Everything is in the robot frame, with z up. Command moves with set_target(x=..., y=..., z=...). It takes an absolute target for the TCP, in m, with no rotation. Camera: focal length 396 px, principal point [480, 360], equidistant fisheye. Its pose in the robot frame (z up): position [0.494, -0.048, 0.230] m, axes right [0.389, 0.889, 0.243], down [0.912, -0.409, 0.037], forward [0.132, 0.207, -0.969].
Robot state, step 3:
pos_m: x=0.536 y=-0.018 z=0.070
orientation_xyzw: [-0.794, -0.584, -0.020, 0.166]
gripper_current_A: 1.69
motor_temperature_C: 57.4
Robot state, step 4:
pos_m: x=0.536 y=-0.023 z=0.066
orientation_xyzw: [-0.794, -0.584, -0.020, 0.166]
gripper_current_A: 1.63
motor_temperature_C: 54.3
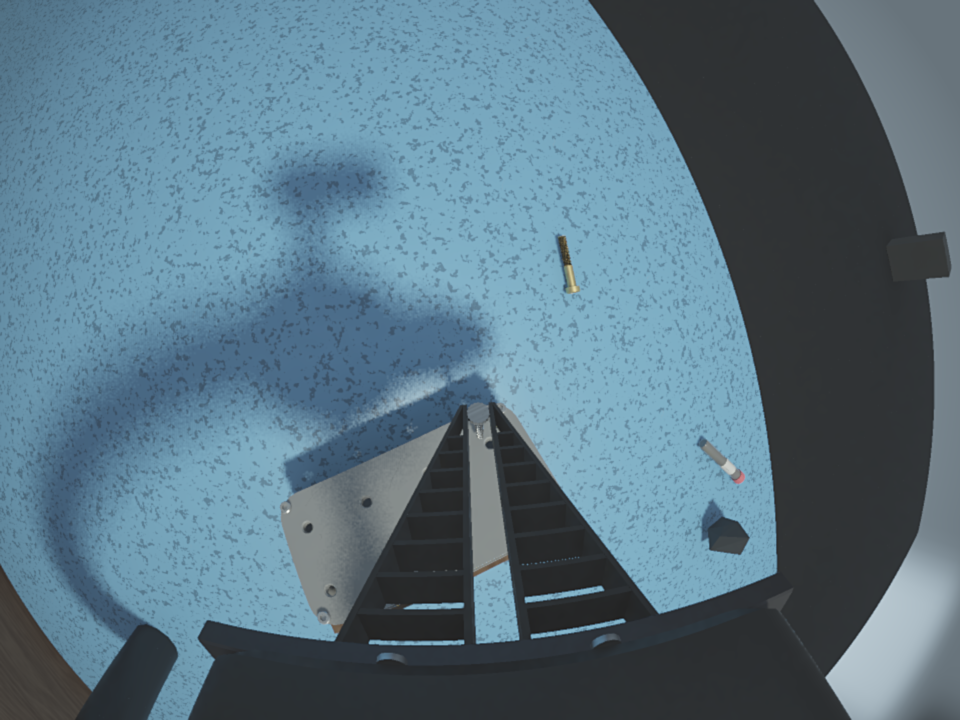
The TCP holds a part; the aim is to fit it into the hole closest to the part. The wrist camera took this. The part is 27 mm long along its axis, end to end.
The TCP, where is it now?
x=0.536 y=-0.023 z=0.066
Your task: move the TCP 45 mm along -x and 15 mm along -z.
set_target(x=0.491, y=-0.023, z=0.051)
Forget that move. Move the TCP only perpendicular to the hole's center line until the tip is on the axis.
set_target(x=0.540, y=-0.020, z=0.069)
